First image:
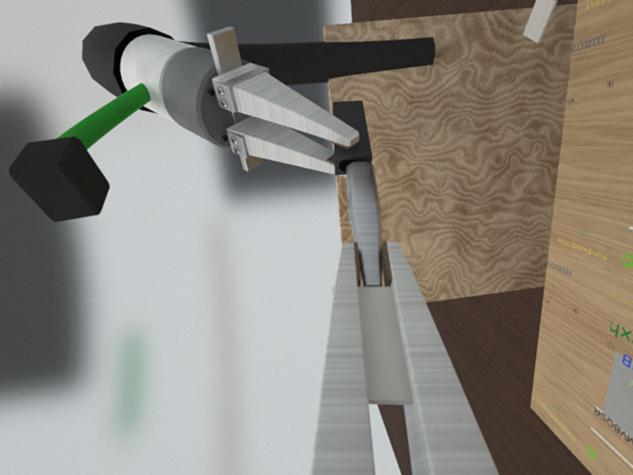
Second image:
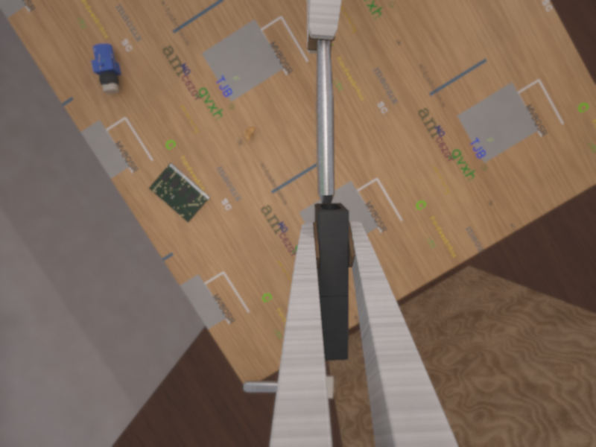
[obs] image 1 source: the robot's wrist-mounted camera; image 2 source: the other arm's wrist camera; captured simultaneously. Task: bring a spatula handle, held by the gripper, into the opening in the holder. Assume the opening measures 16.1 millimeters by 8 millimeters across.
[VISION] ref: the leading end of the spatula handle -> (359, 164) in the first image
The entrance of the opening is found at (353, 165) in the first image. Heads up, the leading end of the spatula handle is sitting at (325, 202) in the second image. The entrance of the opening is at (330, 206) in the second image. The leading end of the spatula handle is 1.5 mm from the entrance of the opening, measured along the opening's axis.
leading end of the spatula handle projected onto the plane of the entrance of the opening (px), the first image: (359, 162)
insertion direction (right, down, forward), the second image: [0.03, 0.98, 0.21]
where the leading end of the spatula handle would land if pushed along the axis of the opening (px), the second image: (325, 205)

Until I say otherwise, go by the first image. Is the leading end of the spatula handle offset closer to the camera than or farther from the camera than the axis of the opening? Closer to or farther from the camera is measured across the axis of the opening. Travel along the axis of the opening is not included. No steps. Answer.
closer

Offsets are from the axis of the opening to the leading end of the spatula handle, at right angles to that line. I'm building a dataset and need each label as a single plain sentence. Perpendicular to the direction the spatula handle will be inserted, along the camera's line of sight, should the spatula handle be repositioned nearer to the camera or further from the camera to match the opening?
It should be repositioned further from the camera.

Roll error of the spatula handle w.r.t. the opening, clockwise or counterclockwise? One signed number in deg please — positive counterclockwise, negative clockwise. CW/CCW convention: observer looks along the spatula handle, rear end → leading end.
-0.6
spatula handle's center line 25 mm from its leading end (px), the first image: (363, 193)
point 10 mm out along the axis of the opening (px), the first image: (354, 176)
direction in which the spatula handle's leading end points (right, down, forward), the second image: [0.04, 0.97, 0.23]
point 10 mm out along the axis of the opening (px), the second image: (330, 183)

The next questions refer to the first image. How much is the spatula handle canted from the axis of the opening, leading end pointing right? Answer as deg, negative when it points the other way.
0.6

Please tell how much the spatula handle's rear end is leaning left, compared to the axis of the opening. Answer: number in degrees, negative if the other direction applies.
0.6

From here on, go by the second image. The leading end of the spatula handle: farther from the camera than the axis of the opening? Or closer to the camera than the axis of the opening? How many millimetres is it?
3.3 mm farther

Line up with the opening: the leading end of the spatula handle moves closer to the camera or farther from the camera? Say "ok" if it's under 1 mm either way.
closer
